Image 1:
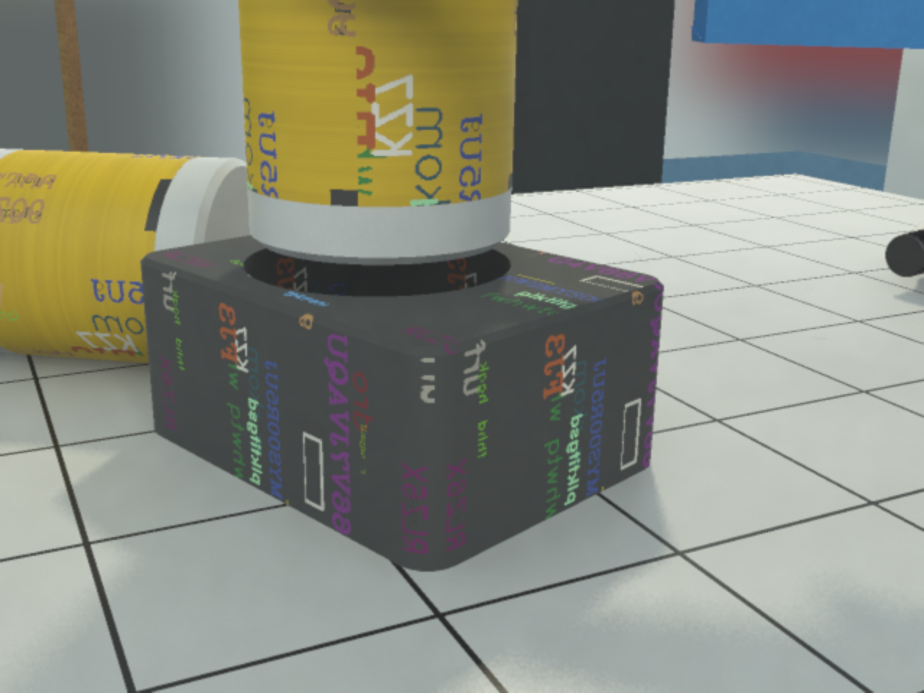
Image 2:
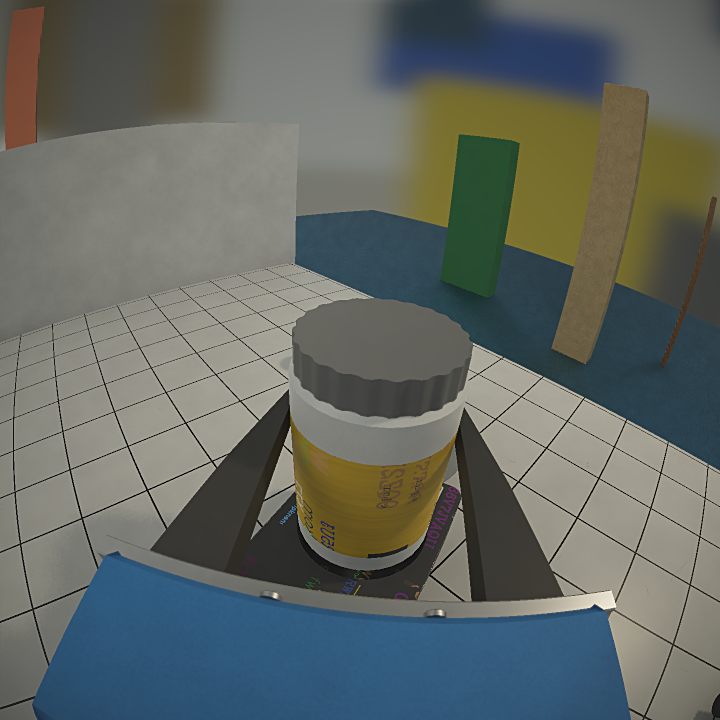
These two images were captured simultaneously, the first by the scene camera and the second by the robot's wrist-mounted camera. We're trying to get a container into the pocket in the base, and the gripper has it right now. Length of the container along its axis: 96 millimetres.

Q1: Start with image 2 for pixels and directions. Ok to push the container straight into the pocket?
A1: Yes. It's lined up and straight, so slide it straight in.
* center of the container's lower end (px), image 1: [381, 236]
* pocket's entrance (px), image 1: [378, 261]
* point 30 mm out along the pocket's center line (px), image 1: [376, 133]
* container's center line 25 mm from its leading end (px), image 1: [380, 128]
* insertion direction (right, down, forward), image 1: [-0.01, 0.95, 0.31]
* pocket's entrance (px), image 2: [362, 522]
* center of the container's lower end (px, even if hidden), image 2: [363, 516]
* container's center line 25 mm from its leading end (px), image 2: [367, 482]
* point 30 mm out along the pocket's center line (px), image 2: [367, 482]
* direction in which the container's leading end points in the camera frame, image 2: [-0.07, 0.87, 0.49]
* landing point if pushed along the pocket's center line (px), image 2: [362, 524]
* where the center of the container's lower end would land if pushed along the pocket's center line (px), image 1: [381, 261]
